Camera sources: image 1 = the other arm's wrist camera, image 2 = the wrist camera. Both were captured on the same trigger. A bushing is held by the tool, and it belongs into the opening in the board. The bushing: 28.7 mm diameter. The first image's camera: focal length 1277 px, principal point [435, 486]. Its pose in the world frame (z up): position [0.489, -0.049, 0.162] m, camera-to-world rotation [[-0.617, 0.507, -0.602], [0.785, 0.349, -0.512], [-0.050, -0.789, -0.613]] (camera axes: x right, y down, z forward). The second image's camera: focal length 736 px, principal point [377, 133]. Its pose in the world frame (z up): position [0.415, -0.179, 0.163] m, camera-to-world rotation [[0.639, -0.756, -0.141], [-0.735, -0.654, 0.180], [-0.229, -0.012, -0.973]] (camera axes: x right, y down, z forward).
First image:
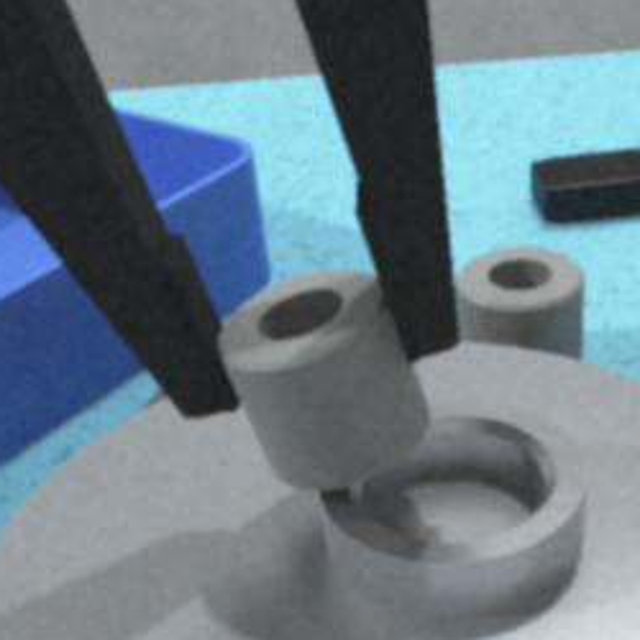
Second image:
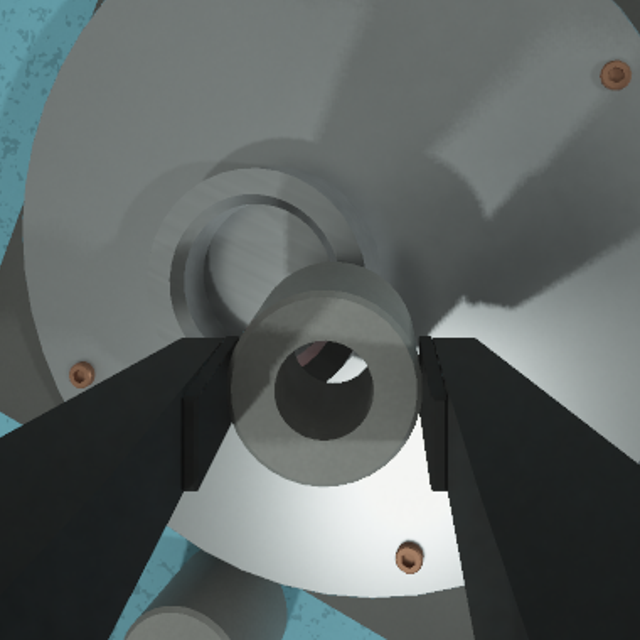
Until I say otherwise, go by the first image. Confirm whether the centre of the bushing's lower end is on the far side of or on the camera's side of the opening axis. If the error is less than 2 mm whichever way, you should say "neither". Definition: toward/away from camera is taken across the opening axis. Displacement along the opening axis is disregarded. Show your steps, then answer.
The first image: leading end at [349, 435], opening at [452, 475]
The second image: leading end at [333, 342], opening at [253, 286]
Let g be the gap along the axis, d the offset away from the first image's camera, and s the offset to the right in the first image
s ≈ -16.7 mm
In the first image it looks 7.6 mm out along the axis: 0.8 g + 0.61 d + 0.03 s = 7.6
In the second image it looks 15.1 mm across the axis (down is positive): 0.9 d - 0.43 s = 15.1
Solving: g = 3.4 mm, d = 8.8 mm
Answer: far side
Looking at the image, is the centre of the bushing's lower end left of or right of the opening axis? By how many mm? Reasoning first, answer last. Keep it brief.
Leading end at [349, 435], opening at [452, 475]
Gap along the axis ≈ 3.4 mm
Pushed straight in, it lands at [351, 451]
Its miss has a component of 98.7 px left
Scale that way ≈ 5.92 px/mm
Offset = 98.7 / 5.92 = 16.7 mm
Answer: 16.7 mm left
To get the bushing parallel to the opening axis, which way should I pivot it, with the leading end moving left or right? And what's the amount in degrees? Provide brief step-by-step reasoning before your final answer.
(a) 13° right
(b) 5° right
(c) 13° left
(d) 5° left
Leading end at [349, 435]
20 mm back along its center line: [310, 338]
If it were straight, that would be at [338, 334]
The difference has a component of 28.5 px left
At about 6.24 px/mm, that's 28.5 / 6.24 = 4.6 mm
Its rear end leans asin(4.6 / 20) = 13° that way, so its leading end points right
Answer: c
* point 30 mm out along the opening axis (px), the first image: [444, 318]
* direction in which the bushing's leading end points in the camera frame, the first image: [0.28, 0.76, 0.59]
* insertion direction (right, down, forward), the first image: [0.05, 0.79, 0.61]
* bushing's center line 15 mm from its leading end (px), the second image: [328, 369]
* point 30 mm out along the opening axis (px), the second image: [173, 325]
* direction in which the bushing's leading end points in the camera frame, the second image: [0.00, 0.00, 1.00]
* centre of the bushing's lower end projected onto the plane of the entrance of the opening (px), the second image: [339, 337]
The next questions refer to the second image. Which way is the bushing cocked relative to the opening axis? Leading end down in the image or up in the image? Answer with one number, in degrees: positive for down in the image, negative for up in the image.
-1
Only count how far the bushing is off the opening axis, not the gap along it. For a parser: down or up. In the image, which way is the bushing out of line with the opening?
down
